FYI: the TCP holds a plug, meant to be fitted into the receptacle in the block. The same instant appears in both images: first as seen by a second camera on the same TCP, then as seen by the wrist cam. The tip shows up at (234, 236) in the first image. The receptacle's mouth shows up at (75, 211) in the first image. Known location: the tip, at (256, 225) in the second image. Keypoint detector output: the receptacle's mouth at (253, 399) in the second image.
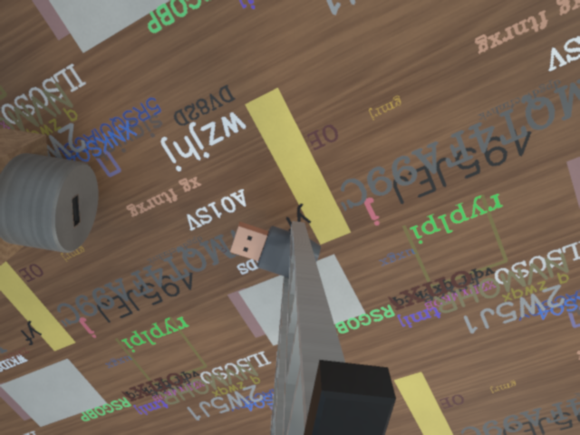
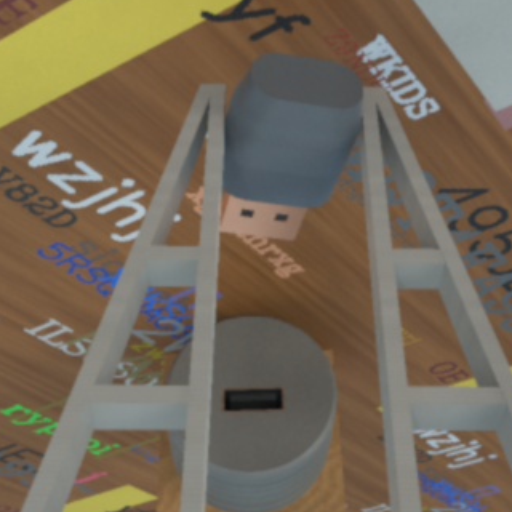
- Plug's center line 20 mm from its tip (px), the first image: (282, 252)
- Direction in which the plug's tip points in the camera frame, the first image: [-0.94, -0.32, -0.09]
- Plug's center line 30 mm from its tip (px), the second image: (302, 95)
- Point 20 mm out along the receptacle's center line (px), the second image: (254, 354)
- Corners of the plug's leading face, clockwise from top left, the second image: (219, 208), (293, 218), (294, 241), (218, 232)
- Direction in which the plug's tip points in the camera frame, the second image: [-0.24, 0.65, 0.72]
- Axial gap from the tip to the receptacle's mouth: 62.9 mm
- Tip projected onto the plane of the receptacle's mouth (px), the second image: (252, 399)
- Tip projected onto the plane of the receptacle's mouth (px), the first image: (75, 210)

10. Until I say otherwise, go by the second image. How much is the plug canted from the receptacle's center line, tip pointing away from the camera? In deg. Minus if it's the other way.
-1

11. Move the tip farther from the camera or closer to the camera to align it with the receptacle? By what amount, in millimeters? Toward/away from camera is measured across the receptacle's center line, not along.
0.0 mm

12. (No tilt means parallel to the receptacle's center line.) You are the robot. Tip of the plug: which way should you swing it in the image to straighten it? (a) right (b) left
a

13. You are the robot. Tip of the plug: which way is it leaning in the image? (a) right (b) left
b

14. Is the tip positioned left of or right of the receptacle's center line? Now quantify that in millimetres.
Left, 0.1 mm

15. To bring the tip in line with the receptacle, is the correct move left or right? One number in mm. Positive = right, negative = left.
0.1

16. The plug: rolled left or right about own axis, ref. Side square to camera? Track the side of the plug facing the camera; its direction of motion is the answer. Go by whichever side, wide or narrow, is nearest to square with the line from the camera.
Right

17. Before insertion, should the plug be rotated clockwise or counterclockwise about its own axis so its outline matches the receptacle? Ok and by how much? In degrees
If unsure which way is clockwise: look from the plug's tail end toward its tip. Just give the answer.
Counterclockwise, 2°

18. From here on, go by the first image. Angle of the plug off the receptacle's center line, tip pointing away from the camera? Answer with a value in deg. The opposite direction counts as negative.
-6

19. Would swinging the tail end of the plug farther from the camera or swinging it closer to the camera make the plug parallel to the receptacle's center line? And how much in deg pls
Closer, 6°
